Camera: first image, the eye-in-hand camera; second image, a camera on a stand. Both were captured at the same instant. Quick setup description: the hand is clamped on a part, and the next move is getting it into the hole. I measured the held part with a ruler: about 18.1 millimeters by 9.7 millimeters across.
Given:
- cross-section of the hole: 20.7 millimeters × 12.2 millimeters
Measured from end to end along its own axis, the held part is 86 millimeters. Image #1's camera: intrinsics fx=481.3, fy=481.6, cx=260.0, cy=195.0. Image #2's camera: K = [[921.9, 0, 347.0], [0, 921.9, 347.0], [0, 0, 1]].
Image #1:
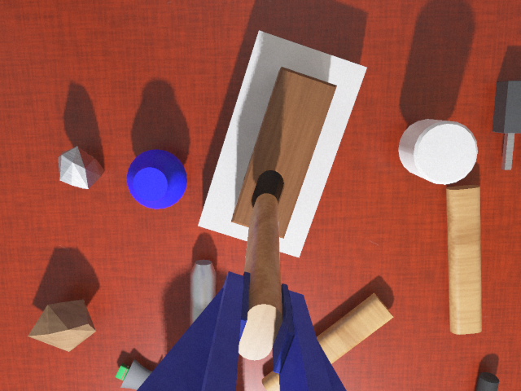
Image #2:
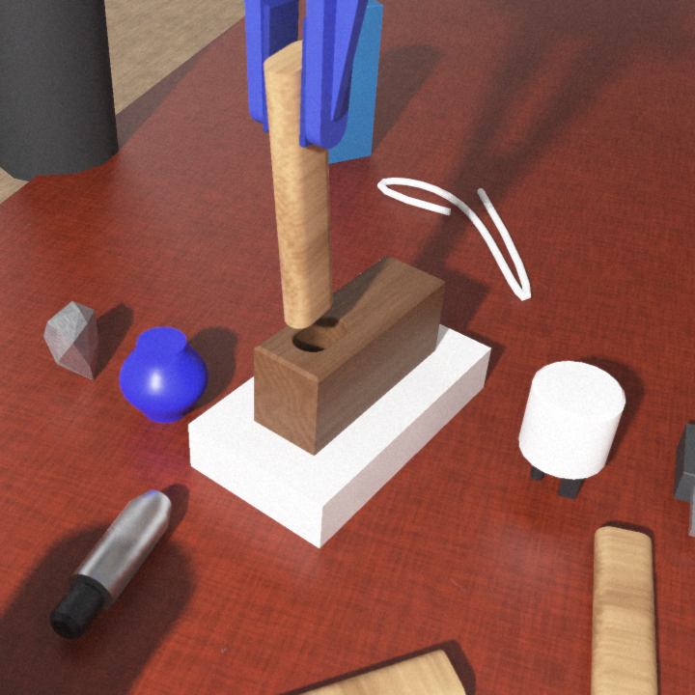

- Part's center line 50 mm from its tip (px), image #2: (301, 177)
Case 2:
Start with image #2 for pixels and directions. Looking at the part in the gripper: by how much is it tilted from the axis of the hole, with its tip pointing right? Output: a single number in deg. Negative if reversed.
4
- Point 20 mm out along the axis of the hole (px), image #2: (322, 282)
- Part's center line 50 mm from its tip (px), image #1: (261, 268)
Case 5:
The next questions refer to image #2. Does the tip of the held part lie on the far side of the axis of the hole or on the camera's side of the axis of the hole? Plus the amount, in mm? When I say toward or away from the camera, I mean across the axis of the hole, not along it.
Camera's side, 5.5 mm
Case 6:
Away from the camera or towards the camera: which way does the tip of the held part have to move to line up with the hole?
Away
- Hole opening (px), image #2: (320, 333)
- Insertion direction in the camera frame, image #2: [-0.06, 0.79, 0.62]
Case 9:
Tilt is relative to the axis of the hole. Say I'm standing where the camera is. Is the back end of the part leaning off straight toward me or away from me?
Toward
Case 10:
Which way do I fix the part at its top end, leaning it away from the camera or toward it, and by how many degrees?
Away from the camera, 8°
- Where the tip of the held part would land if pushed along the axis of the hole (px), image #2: (307, 343)
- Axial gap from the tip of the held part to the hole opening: 13.2 mm
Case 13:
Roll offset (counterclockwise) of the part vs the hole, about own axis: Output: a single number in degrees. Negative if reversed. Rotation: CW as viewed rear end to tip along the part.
0
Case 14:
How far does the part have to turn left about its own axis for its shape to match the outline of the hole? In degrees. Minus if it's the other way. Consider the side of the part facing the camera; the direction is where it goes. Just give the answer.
0
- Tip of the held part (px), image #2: (308, 310)
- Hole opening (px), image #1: (267, 192)
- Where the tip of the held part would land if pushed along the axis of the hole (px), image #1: (263, 206)
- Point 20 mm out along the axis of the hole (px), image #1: (268, 200)
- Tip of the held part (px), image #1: (263, 212)
